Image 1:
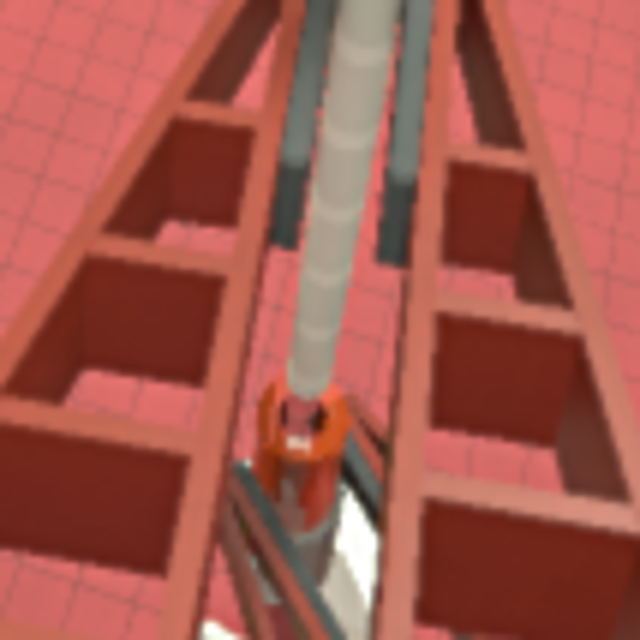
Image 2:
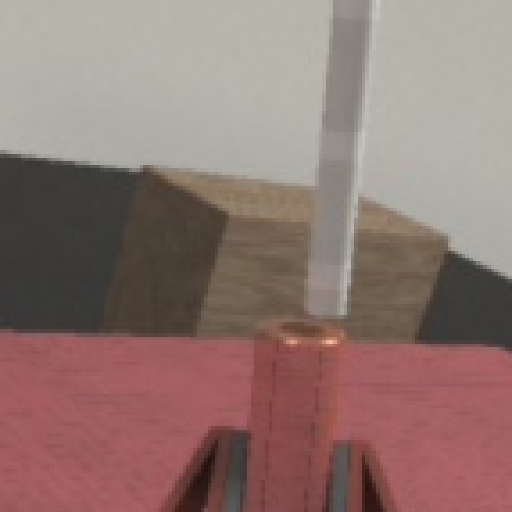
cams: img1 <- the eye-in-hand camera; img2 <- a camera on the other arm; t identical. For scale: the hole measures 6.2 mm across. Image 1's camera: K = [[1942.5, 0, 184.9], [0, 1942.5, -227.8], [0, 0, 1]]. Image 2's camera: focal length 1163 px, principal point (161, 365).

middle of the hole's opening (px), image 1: (302, 416)
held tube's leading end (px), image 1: (308, 377)
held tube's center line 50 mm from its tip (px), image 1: (334, 218)
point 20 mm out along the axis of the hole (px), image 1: (310, 360)
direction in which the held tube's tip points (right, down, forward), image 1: [0.00, 0.59, 0.81]
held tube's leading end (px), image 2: (324, 311)
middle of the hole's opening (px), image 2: (301, 329)
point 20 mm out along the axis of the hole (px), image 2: (315, 179)
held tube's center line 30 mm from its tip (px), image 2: (347, 85)
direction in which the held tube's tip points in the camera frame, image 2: [-0.05, 0.94, 0.32]
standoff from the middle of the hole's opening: 1.8 mm
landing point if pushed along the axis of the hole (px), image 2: (323, 324)
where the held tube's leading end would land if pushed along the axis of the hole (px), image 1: (307, 382)
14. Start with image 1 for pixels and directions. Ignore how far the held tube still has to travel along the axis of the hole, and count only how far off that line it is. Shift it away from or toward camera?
Toward
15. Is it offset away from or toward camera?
Away
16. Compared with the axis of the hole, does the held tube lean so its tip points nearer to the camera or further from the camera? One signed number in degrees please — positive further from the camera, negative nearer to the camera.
1
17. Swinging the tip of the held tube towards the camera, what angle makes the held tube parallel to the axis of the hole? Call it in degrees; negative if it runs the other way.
1
